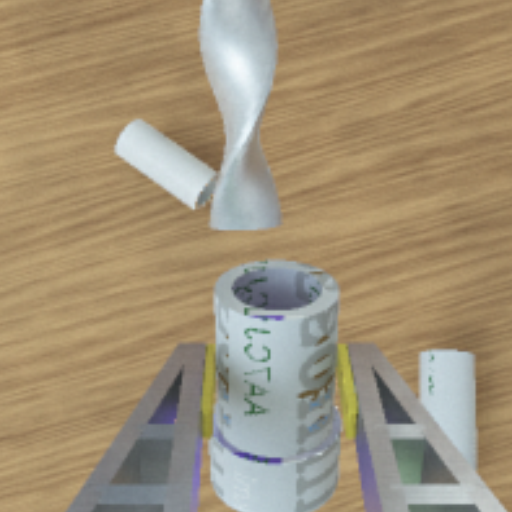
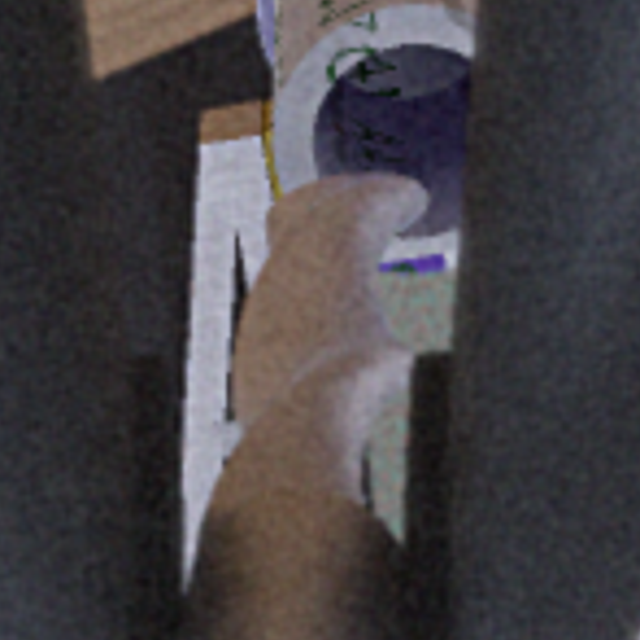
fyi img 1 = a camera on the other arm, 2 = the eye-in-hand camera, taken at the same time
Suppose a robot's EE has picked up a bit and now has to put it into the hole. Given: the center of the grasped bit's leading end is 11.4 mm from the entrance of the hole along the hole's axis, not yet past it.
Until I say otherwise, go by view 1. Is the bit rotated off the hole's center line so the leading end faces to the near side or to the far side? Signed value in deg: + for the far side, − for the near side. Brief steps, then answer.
If it were straight, the bit would be seen about 66° from end-on
It's seen about 72° from end-on
Its back end leans 72 - 66 = 6° to the far side, so its leading end points to the near side
=> -6

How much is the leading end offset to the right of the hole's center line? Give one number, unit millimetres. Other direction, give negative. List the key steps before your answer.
Leading end at (246, 225), hole at (276, 288)
Gap along the axis ≈ 11.4 mm
Pushed straight in, it lands at (246, 285)
Its miss has a component of 30.5 px left
Scale that way ≈ 5.85 px/mm
Offset = 30.5 / 5.85 = 5.2 mm
=> -5.2

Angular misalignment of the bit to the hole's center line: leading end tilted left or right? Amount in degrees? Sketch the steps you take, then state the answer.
Leading end at (246, 225)
30 mm back along its center line: (238, 42)
If it were straight, that would be at (245, 45)
The difference has a component of 7.9 px left
At about 6.53 px/mm, that's 7.9 / 6.53 = 1.2 mm
Its back end leans asin(1.2 / 30) = 2° that way, so its leading end points right
=> right, 2 degrees

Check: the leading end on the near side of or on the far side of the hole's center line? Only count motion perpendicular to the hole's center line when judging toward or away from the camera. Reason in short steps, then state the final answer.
View 1: leading end at (246, 225), hole at (276, 288)
View 2: leading end at (346, 210), hole at (414, 143)
Let g be the gap along the axis, d the offset away from view 1's camera, and s the offset to the right in view 1
s ≈ -5.2 mm
In view 1 it looks 10.4 mm out along the axis: 0.88 g + 0.48 d + 0.01 s = 10.4
In view 2 it looks 4.2 mm out along the axis: 0.41 g - 0.91 d - 0.06 s = 4.2
Solving: g = 11.4 mm, d = 0.9 mm
=> far side
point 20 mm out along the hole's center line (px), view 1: (278, 178)
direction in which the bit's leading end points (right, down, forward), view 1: [0.04, 0.95, 0.30]
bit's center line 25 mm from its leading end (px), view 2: (330, 344)
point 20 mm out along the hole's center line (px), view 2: (424, 263)
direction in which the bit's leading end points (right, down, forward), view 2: [0.05, -0.53, 0.85]
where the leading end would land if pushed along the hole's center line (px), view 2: (344, 144)

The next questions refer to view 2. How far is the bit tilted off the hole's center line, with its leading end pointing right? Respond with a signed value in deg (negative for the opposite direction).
3
